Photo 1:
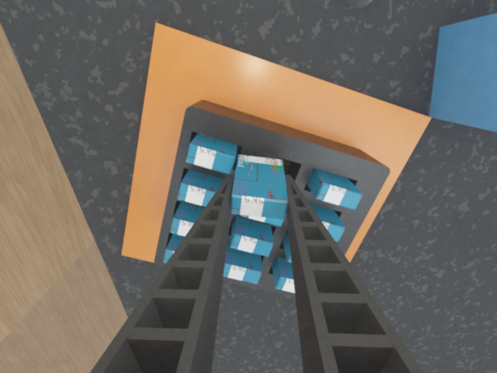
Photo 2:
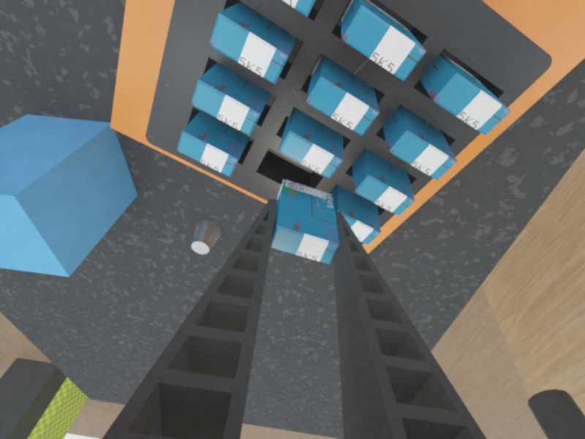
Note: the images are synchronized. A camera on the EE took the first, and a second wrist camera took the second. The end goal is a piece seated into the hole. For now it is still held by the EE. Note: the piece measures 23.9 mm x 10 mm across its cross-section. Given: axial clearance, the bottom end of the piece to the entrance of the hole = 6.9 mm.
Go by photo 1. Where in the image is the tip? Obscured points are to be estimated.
(259, 164)

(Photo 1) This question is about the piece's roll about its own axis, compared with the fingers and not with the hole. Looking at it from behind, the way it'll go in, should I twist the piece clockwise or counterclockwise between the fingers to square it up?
counterclockwise

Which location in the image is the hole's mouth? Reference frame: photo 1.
(274, 168)

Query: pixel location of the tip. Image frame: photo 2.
(304, 195)

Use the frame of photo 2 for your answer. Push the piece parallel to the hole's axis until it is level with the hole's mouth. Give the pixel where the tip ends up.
(305, 186)

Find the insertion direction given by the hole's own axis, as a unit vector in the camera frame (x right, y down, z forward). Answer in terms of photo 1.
[-0.01, -0.39, 0.92]

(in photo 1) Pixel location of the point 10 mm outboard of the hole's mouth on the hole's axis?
(275, 174)

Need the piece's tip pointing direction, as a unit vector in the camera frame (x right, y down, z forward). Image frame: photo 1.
[0.04, -0.53, 0.85]

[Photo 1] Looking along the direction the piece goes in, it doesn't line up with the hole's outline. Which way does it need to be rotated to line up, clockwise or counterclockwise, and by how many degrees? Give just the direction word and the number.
clockwise 10

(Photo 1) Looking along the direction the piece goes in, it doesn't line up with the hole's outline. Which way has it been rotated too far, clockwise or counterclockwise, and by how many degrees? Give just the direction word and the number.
counterclockwise 10

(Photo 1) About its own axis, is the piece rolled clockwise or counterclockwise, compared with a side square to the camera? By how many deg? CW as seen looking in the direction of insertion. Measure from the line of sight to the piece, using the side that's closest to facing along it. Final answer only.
7° clockwise

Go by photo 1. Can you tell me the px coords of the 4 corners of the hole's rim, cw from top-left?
(254, 149), (301, 164), (292, 186), (246, 173)

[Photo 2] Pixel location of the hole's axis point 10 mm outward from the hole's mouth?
(286, 186)

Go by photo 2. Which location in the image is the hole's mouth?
(289, 174)

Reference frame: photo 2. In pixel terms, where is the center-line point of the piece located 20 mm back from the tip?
(304, 217)

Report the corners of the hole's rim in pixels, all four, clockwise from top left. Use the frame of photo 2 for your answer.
(268, 147), (323, 177), (307, 198), (255, 171)

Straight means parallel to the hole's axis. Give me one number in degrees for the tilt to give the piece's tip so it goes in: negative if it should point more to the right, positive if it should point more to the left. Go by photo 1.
+5°

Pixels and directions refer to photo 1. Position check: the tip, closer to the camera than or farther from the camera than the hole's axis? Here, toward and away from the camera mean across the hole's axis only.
closer

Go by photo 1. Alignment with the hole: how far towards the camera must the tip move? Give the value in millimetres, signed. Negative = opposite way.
-6.9

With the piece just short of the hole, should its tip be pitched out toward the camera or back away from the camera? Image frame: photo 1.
Back away from the camera

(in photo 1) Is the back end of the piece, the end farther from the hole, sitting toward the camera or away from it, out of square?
Away from it

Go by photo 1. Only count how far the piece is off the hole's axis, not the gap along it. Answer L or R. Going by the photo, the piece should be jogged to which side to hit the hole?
R

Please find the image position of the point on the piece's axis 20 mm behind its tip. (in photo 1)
(258, 183)

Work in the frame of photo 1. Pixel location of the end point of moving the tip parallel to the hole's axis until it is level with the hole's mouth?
(258, 161)
